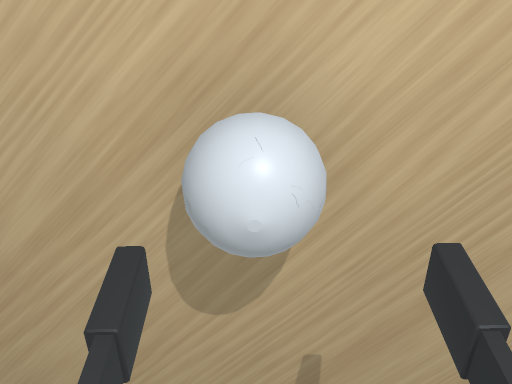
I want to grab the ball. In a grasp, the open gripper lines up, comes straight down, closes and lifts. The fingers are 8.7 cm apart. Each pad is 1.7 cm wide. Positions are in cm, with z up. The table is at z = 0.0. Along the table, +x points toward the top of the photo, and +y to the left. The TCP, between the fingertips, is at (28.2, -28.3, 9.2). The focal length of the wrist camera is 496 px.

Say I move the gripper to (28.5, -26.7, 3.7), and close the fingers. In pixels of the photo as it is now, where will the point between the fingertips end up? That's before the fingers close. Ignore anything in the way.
(239, 175)

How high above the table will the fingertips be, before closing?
3.7 cm

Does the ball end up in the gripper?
Yes

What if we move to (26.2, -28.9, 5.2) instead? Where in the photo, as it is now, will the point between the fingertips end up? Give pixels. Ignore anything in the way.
(295, 243)

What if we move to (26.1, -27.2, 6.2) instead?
(252, 260)

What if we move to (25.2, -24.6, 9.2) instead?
(177, 338)

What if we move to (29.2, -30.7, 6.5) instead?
(352, 196)

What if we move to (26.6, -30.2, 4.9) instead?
(327, 231)

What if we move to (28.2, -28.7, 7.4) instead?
(295, 236)

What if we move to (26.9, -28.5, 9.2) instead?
(293, 300)
